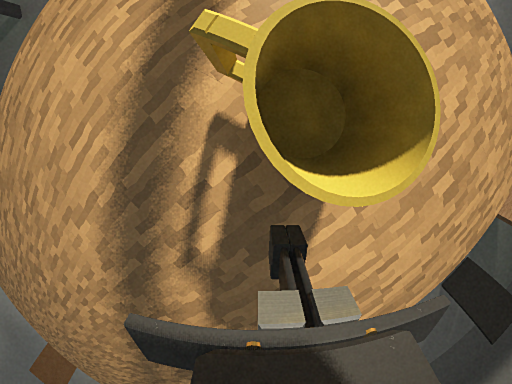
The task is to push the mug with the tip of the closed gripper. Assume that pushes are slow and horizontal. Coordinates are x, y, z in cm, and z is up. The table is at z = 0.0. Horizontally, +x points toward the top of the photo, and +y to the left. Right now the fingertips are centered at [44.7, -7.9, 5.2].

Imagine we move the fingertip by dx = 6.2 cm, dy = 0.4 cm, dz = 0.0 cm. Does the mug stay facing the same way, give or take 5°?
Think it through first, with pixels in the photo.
The push goes from [283, 241] to [280, 131].
In the photo, it goes mostly up.
The center of mass is at [308, 101]. Projected to the push's height, it's at [313, 99].
The push's line passes left of the center of mass.
Pushing up, left of the center of mass, turns it clockwise.
Answer: No.
